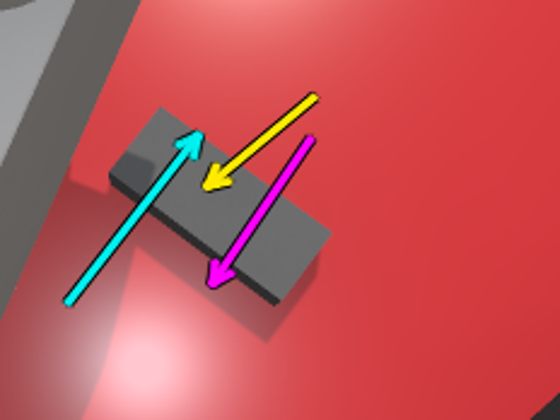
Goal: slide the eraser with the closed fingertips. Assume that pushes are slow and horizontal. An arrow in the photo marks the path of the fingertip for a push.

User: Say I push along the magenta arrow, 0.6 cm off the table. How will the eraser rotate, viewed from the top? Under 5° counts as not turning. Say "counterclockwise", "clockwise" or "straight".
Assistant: clockwise

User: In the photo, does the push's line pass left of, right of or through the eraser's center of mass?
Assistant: Right of it

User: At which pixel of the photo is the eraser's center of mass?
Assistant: [217, 207]

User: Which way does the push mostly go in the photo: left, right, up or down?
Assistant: down

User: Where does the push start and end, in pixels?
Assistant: From [310, 139] to [212, 283]
